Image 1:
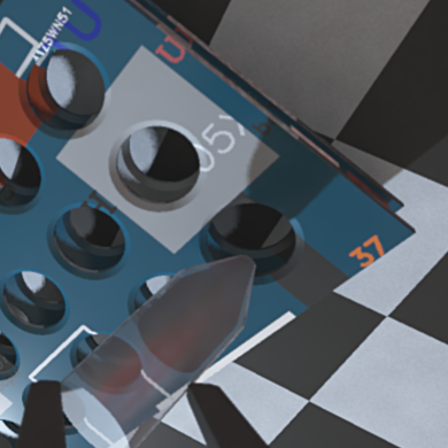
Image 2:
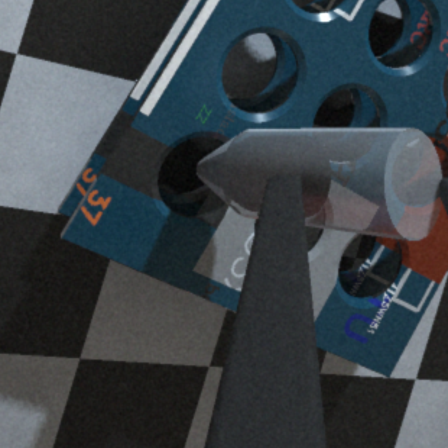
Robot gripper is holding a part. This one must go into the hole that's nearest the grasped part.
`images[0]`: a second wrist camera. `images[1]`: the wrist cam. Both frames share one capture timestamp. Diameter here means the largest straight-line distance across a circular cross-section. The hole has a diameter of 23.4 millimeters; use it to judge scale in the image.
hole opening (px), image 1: (249, 243)
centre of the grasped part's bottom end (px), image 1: (246, 262)
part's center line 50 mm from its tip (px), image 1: (133, 377)
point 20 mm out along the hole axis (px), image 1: (246, 280)
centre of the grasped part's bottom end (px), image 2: (204, 169)
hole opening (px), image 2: (200, 179)
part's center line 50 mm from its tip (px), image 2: (353, 179)
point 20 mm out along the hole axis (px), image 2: (221, 209)
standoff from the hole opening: 3.8 mm
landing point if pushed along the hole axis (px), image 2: (200, 164)
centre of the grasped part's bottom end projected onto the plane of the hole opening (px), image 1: (247, 256)
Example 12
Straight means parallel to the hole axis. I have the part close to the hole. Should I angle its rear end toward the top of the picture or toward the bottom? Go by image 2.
Bottom
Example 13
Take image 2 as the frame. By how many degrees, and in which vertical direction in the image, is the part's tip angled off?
13° down
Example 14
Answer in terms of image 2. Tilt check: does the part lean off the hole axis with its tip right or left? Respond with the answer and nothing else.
left
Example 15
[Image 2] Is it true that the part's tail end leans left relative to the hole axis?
no
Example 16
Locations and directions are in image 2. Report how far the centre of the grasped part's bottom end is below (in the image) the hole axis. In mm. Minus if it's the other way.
-4.2
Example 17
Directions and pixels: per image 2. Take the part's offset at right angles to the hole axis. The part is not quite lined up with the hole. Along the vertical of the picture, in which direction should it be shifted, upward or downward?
Downward
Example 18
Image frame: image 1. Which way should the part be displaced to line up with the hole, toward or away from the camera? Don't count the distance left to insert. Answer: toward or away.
toward
